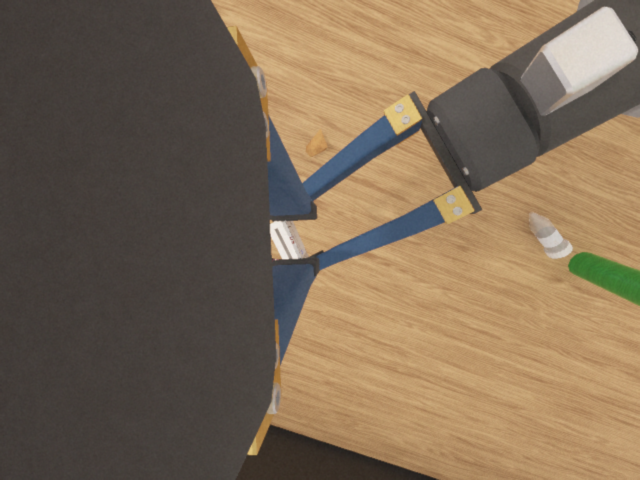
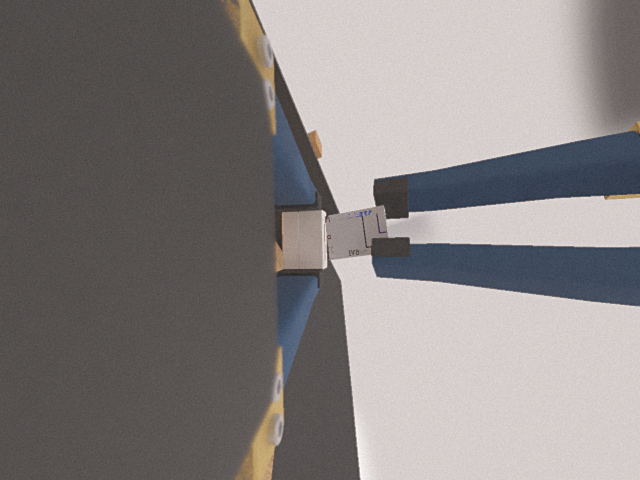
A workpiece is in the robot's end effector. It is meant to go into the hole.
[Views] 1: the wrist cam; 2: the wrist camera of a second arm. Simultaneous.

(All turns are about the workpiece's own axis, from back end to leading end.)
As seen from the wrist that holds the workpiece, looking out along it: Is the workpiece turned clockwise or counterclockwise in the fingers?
Counterclockwise

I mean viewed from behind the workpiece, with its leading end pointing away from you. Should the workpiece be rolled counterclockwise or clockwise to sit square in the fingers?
Clockwise

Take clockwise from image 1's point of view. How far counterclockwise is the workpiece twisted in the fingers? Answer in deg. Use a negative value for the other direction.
+21

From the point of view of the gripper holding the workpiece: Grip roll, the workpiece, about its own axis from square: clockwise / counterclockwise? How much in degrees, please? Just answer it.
21° counterclockwise
